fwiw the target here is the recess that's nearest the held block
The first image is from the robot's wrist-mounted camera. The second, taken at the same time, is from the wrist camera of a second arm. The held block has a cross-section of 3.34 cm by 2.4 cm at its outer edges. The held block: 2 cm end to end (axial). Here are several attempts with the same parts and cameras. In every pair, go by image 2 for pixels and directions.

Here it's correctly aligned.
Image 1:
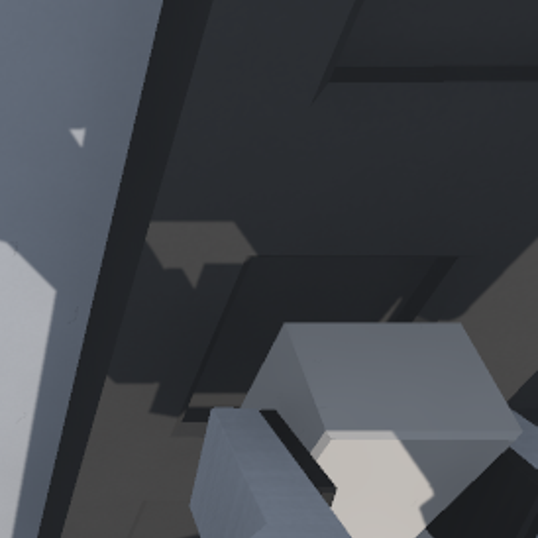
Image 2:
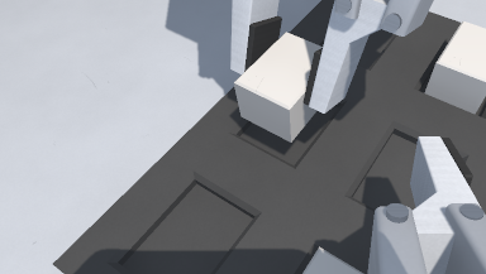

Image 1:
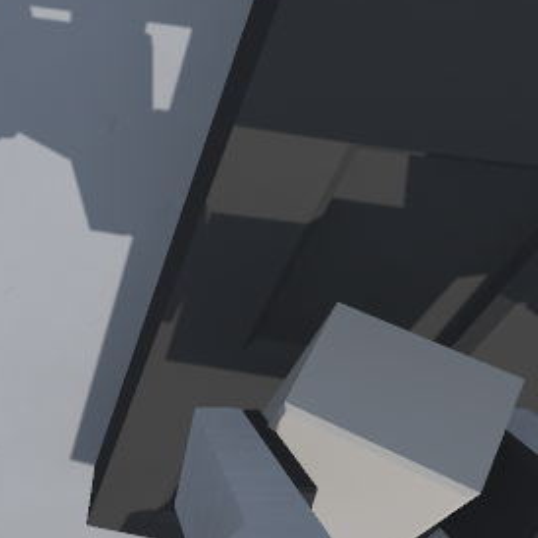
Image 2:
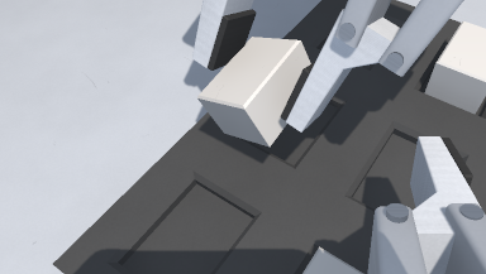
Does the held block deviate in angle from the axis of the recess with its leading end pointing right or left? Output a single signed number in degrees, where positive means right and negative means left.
+19

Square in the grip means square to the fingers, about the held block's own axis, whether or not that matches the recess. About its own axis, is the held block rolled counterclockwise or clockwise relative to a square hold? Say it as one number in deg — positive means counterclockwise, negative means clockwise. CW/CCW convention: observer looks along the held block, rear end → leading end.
+3

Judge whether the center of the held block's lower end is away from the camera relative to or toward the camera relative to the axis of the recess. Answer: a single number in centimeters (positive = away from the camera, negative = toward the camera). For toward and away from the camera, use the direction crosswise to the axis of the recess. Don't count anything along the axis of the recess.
-0.82

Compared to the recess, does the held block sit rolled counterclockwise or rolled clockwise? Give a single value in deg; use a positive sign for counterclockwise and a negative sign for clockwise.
0
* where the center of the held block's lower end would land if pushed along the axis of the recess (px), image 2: (274, 132)

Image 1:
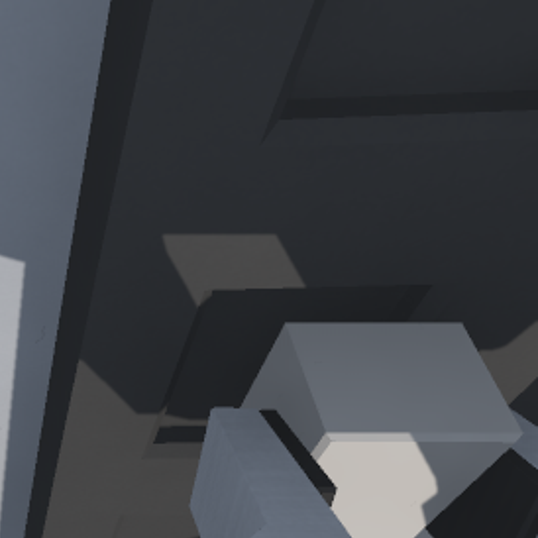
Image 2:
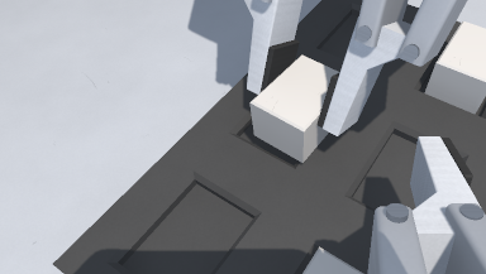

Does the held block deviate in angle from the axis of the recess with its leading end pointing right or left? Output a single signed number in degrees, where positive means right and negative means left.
-1

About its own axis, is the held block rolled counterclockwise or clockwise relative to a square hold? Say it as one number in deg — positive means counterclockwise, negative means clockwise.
0

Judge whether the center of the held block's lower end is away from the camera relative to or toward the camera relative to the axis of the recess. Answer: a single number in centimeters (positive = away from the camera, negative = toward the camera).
-0.55

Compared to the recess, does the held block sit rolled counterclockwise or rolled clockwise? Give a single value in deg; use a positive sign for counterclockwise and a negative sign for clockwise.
-2
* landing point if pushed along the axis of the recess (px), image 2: (301, 125)

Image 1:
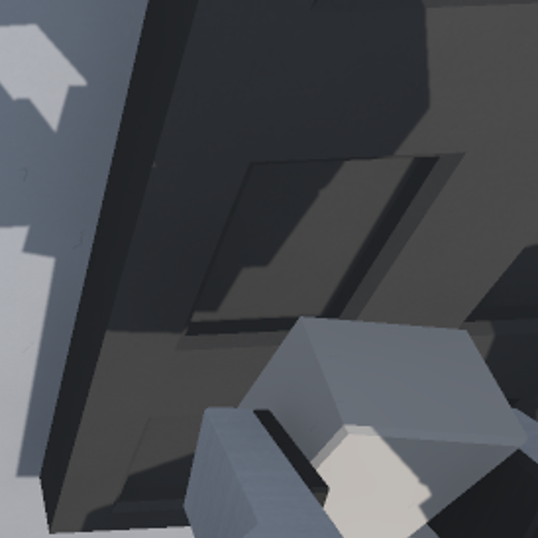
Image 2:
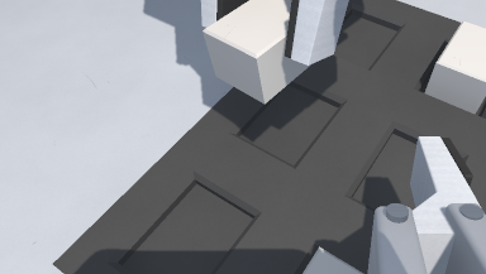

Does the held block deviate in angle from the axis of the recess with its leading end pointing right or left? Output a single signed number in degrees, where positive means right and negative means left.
+2

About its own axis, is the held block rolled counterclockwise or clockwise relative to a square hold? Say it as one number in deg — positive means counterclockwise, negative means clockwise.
-6

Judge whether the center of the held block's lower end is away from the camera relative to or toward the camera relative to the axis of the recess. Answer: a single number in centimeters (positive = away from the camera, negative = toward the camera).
+0.17

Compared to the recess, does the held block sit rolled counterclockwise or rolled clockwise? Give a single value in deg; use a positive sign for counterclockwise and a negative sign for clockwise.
-6
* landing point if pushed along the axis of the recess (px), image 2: (276, 113)
